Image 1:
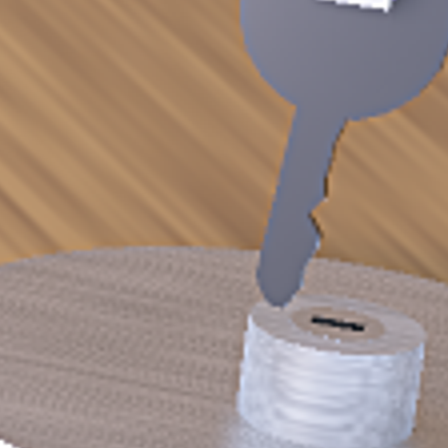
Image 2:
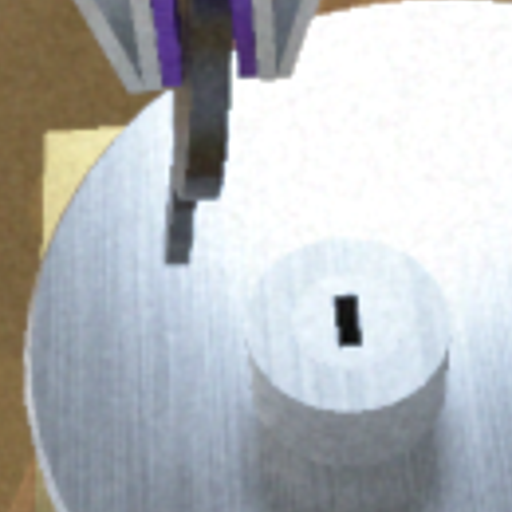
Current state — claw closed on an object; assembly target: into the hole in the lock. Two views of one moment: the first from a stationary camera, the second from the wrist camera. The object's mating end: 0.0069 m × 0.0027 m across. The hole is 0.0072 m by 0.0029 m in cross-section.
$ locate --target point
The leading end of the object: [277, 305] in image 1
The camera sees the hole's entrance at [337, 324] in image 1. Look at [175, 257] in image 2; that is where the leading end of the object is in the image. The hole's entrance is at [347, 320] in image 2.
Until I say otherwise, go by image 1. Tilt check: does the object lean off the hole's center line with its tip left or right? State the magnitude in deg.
left, 6 degrees
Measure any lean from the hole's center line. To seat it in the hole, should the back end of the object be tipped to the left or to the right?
left
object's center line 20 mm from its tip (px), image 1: [314, 151]
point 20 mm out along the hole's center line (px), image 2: [346, 218]
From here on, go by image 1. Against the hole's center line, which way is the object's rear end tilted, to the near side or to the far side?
far side
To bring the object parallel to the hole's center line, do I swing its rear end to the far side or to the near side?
near side
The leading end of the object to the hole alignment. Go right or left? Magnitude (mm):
right, 8 mm
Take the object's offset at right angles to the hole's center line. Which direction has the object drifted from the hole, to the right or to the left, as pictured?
It has drifted to the left.
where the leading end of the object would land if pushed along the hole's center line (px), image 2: [181, 294]
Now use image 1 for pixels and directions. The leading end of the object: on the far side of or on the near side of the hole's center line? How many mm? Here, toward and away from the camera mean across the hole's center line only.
near side, 18 mm
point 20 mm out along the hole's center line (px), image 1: [357, 179]
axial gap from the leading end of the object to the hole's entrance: 7 mm
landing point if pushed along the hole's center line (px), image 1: [270, 361]
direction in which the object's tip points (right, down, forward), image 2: [-0.09, 0.59, 0.80]
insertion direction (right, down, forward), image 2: [0.06, 0.65, 0.76]
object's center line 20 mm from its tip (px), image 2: [187, 162]
